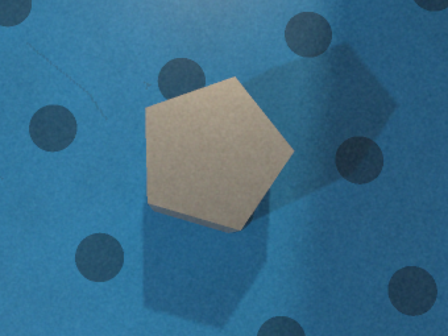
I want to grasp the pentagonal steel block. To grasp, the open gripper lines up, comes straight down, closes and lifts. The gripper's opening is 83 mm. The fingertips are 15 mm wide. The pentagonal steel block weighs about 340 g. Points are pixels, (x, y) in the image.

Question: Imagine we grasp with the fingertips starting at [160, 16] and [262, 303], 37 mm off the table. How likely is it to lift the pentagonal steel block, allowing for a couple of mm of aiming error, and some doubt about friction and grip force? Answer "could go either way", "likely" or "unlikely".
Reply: could go either way
